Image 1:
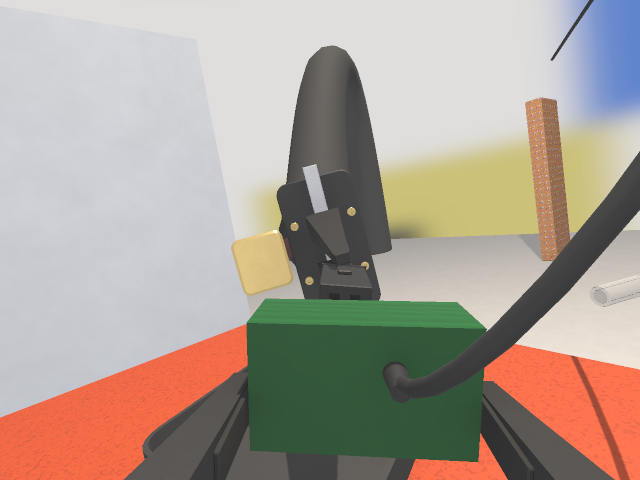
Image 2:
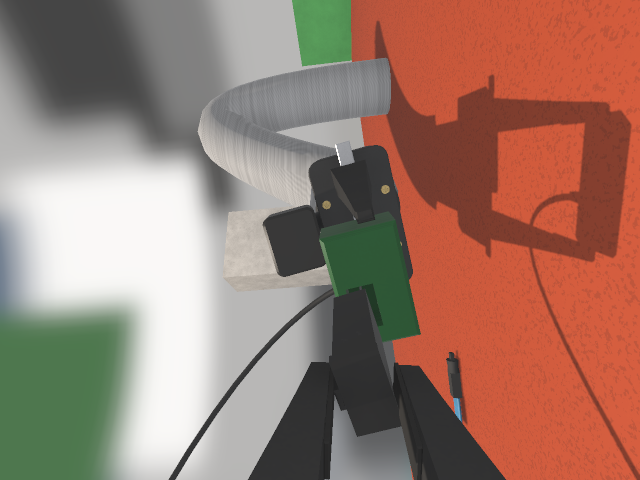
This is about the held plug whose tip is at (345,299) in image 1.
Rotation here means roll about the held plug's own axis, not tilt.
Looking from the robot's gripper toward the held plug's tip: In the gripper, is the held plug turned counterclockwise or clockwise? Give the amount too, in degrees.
18° counterclockwise
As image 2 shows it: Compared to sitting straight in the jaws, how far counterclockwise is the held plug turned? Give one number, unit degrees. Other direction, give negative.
18
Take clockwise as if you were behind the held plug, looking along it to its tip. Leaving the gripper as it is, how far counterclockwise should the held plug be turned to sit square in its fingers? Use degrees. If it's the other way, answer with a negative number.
-18
